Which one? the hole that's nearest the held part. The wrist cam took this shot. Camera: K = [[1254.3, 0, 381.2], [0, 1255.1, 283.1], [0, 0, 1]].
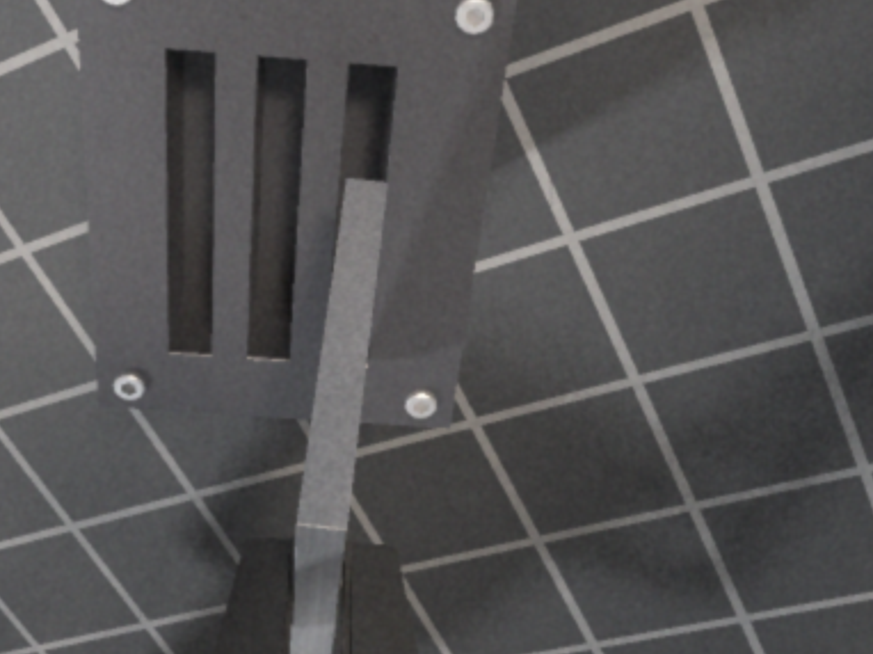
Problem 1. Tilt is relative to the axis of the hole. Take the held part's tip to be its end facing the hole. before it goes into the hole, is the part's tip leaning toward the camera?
yes
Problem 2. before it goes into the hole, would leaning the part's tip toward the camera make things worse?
yes
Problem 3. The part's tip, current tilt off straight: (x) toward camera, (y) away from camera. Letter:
x
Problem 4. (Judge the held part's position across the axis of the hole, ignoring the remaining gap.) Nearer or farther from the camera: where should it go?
nearer
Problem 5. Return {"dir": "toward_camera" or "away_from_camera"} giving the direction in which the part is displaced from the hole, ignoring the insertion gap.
{"dir": "away_from_camera"}
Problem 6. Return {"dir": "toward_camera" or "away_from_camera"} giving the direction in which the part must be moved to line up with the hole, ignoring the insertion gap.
{"dir": "toward_camera"}
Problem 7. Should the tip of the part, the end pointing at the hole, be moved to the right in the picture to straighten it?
No
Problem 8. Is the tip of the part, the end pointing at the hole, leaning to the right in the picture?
Yes
